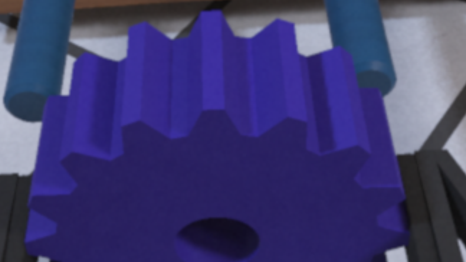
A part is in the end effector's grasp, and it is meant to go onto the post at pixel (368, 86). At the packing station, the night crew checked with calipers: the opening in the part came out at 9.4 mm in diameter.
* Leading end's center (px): (214, 144)
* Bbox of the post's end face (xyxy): [346, 70, 391, 102]
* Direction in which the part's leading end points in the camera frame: [0.00, -0.65, 0.76]
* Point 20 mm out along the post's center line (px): (394, 211)
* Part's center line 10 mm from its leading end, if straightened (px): (216, 210)
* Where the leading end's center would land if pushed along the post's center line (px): (212, 88)
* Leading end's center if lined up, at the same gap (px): (380, 142)
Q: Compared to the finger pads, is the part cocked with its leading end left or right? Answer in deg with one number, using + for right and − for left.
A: 0
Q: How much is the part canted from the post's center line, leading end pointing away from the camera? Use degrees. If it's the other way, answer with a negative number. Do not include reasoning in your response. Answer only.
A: 0
